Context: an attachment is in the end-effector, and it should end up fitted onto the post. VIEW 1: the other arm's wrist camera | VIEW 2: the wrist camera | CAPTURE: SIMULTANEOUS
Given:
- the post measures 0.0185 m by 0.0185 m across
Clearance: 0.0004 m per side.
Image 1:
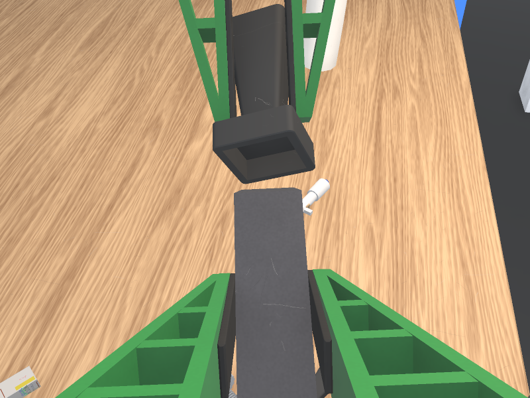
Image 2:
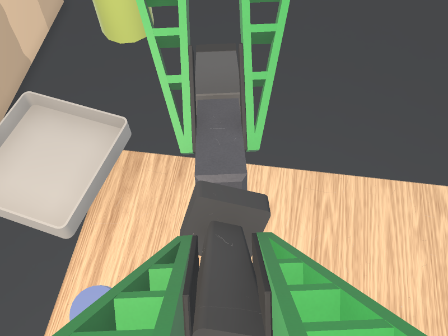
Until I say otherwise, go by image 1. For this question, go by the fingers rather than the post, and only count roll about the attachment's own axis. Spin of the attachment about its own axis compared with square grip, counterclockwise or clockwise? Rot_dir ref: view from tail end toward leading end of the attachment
clockwise

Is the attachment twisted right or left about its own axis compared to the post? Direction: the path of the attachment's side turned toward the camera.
left

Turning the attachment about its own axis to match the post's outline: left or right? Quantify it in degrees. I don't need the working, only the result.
right, 19°

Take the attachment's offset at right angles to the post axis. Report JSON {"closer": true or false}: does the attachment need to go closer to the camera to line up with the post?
{"closer": false}
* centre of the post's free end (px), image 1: (268, 199)
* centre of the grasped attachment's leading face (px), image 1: (265, 159)
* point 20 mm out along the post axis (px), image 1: (265, 140)
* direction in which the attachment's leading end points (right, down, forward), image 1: [0.04, 0.90, -0.44]
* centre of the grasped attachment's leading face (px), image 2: (222, 214)
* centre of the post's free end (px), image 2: (221, 198)
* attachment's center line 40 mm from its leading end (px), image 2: (226, 314)
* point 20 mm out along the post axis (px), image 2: (223, 237)
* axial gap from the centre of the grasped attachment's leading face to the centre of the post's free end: 11.8 mm
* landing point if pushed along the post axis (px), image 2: (222, 192)
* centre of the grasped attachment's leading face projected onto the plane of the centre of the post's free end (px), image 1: (267, 195)

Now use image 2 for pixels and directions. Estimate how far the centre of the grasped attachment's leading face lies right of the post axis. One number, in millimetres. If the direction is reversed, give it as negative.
0.1

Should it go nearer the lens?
No

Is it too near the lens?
Yes
